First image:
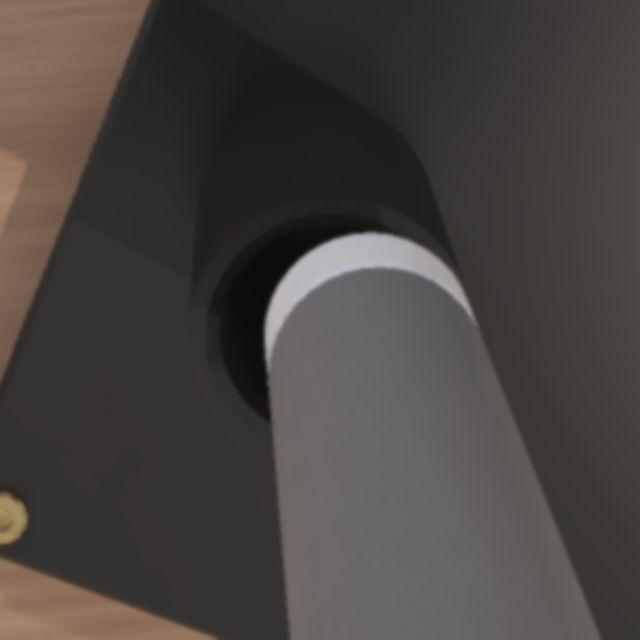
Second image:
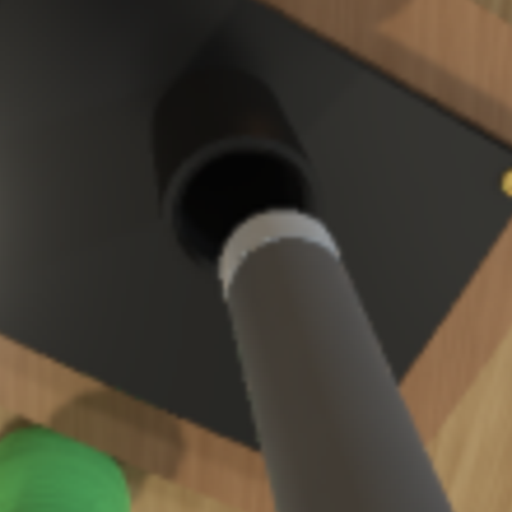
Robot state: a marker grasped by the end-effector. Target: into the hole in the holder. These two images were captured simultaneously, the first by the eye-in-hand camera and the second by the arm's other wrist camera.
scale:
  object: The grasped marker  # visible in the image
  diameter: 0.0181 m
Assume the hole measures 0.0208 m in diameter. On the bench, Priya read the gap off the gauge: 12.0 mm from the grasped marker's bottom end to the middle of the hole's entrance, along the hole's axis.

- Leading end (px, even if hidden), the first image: (368, 331)
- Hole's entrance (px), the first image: (330, 337)
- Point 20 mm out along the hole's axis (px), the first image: (340, 413)
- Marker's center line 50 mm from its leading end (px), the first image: (425, 577)
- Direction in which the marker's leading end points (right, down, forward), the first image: [-0.03, -0.10, 0.99]
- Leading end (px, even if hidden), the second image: (278, 262)
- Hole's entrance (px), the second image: (244, 214)
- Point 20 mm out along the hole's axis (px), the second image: (260, 264)
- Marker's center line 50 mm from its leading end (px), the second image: (337, 438)
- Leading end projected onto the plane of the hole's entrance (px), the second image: (267, 232)
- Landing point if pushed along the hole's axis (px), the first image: (360, 290)
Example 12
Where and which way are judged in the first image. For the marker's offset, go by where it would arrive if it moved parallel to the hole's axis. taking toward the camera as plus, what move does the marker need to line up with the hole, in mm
-4.0 mm
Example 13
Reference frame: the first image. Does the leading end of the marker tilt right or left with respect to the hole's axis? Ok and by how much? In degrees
Left, 0.9 degrees
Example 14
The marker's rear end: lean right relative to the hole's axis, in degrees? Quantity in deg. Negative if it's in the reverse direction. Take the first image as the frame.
0.9
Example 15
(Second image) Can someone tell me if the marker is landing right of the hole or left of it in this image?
It's landing right of it.
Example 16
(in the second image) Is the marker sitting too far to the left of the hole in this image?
No
